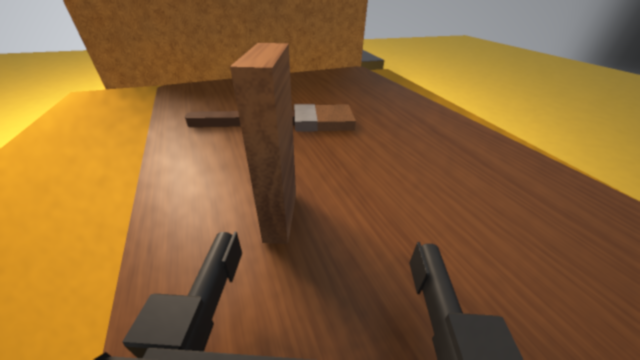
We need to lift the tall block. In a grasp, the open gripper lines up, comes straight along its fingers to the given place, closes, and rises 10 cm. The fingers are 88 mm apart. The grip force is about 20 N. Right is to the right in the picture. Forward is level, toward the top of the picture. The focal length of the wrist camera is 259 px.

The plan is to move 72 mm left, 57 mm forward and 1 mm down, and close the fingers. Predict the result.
A finger hits the tall block on the way in.

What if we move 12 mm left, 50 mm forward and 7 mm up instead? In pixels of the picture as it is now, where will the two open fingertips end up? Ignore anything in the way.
[239, 174] and [375, 181]

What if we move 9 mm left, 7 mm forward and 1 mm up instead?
[226, 231] and [392, 240]

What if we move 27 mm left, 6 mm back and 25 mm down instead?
[197, 280] and [356, 290]

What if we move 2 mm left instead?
[237, 242] and [409, 252]

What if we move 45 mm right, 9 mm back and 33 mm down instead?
[326, 293] and [484, 303]

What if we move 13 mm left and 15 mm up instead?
[206, 221] and [391, 232]

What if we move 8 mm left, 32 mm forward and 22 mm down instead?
[245, 225] and [378, 232]
